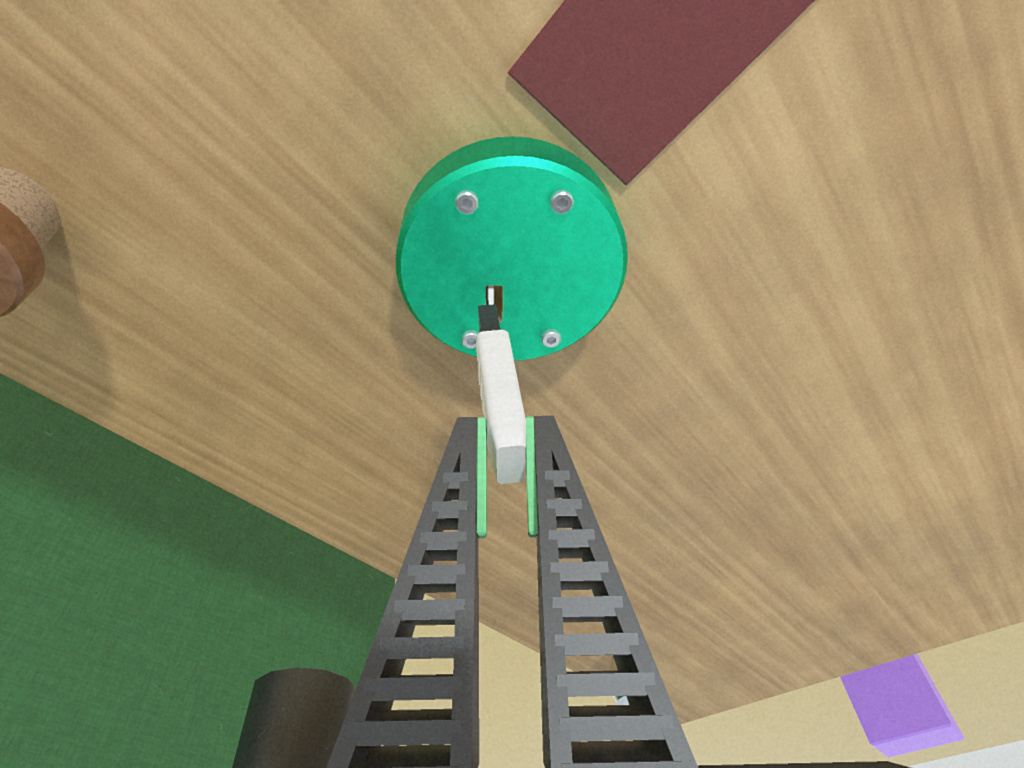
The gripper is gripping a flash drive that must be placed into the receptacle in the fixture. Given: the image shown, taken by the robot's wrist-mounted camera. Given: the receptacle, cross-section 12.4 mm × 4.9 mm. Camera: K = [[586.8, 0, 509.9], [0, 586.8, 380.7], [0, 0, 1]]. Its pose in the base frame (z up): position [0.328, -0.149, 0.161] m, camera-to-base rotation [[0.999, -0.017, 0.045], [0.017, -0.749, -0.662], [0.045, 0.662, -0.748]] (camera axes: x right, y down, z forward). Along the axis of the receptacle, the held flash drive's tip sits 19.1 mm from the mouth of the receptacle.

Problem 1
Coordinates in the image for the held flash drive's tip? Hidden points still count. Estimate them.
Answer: [487, 323]
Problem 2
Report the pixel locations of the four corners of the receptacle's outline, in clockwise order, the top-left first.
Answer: [485, 285], [503, 285], [502, 321], [486, 321]
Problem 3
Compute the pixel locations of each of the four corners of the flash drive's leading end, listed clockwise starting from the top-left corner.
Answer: [477, 304], [495, 303], [496, 340], [479, 341]
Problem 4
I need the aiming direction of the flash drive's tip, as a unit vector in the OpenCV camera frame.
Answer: [-0.13, -0.70, 0.70]
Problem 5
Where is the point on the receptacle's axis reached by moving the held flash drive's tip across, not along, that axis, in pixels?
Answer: [496, 345]
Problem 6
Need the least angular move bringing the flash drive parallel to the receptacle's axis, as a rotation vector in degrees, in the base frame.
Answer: [-3, -5, 0]
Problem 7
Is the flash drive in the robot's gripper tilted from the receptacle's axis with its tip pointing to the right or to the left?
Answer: left
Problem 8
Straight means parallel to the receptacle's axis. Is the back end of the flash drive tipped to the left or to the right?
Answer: right
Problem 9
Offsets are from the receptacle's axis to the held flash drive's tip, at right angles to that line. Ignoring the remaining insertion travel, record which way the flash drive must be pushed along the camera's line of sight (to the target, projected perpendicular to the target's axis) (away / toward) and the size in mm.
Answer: Away, 7.3 mm
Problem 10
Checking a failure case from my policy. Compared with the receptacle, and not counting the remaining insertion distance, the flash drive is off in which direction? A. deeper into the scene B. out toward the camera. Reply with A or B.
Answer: B
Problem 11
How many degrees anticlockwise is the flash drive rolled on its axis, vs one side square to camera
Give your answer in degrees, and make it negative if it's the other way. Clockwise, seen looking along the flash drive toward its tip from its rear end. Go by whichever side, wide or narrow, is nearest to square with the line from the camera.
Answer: -6
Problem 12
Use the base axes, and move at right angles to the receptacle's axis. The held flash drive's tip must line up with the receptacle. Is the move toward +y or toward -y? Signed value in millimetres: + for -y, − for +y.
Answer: 7.2
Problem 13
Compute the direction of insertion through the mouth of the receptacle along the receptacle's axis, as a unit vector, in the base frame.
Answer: [0.00, 0.00, -1.00]
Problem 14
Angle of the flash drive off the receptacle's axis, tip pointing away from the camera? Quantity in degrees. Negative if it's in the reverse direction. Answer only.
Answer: -4
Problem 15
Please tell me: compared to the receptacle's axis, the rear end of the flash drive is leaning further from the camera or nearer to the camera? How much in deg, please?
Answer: further, 4 deg
